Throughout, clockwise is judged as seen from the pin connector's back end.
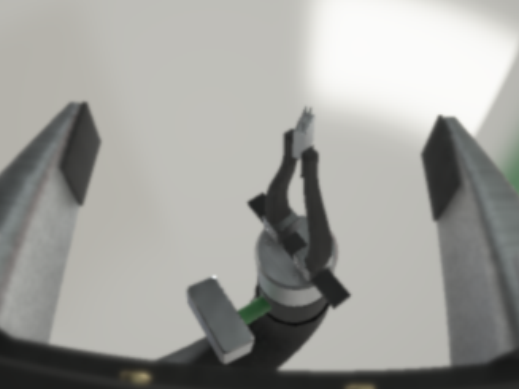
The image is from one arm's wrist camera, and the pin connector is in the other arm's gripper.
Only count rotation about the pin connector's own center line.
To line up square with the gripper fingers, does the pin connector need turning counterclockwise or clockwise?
counterclockwise
